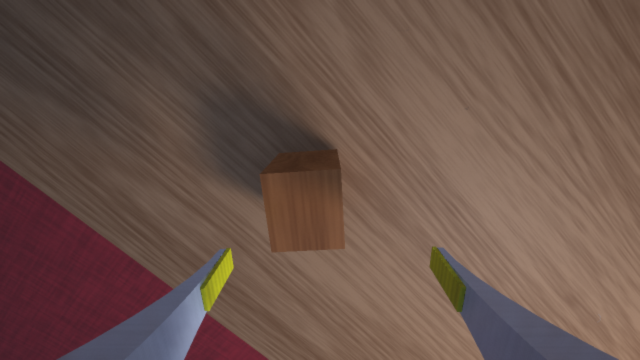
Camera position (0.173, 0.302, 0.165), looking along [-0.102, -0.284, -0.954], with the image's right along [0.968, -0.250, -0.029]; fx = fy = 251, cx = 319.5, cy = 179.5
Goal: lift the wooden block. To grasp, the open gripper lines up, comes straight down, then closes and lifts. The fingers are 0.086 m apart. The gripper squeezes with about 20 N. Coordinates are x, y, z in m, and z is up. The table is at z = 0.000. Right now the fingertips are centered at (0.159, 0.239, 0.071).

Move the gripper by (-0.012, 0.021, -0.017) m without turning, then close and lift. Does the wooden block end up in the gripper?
No.
